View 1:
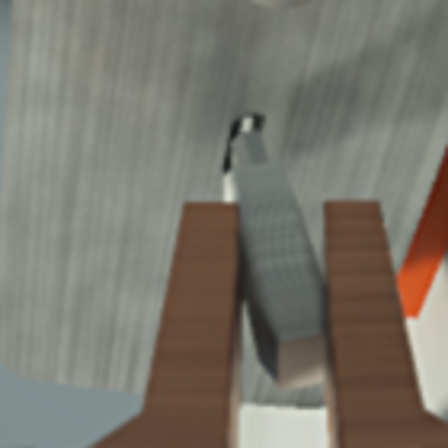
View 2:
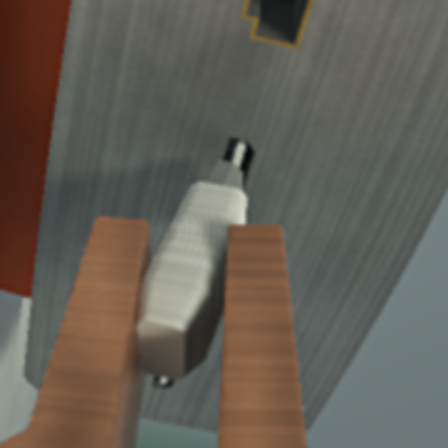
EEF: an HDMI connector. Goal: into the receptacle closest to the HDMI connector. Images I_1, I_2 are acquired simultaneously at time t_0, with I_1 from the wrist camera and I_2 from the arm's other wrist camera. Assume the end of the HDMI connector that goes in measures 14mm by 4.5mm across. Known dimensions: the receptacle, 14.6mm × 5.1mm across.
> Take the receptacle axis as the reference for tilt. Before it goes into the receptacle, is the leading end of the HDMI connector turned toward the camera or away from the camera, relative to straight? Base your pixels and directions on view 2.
away

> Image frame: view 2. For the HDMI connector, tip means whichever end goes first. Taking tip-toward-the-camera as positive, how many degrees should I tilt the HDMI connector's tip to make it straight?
5 degrees

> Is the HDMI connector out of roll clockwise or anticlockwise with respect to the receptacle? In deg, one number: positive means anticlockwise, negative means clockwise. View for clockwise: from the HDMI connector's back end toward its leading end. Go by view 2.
12

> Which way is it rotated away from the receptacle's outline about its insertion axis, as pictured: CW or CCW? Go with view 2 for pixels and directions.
CCW

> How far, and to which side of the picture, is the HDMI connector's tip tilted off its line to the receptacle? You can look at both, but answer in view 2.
9° to the right

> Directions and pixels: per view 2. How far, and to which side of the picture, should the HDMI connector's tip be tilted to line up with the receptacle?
9° to the left

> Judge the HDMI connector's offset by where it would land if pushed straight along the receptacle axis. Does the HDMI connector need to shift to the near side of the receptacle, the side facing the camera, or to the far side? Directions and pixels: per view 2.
near
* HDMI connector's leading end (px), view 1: (245, 162)
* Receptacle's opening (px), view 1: (242, 148)
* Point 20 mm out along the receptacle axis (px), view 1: (245, 229)
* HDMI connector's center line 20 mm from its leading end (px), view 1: (271, 254)
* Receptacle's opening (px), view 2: (234, 169)
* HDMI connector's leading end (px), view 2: (229, 193)
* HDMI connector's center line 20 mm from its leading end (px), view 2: (200, 263)
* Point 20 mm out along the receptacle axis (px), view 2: (225, 246)
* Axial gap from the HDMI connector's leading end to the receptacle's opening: 5.3 mm
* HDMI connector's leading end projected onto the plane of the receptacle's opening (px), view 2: (232, 174)
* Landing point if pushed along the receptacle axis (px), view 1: (244, 143)
